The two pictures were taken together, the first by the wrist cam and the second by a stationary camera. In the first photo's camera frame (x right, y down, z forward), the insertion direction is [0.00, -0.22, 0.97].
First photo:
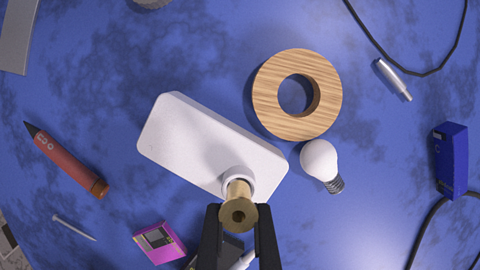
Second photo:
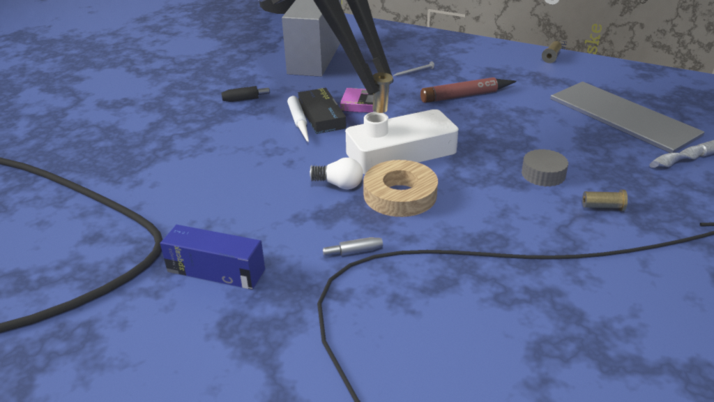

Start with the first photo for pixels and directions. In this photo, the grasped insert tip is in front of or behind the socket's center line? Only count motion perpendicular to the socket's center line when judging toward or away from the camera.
In front
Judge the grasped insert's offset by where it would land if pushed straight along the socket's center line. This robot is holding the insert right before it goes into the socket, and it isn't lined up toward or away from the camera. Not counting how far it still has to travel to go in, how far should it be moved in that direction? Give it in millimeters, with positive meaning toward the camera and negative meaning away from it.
-3 mm
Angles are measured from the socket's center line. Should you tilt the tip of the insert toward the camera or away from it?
toward
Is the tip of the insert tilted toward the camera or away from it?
away
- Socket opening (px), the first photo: [239, 190]
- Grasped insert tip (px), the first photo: [238, 191]
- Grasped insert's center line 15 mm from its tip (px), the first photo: [238, 204]
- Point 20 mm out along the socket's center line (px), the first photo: [239, 210]
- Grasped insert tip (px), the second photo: [379, 109]
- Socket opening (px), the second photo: [376, 117]
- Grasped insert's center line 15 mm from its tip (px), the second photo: [381, 91]
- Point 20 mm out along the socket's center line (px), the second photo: [376, 93]
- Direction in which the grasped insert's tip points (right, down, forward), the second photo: [-0.05, 0.78, 0.62]
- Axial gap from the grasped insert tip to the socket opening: 8 mm
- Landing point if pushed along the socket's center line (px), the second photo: [379, 118]
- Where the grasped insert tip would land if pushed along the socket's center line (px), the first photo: [238, 184]
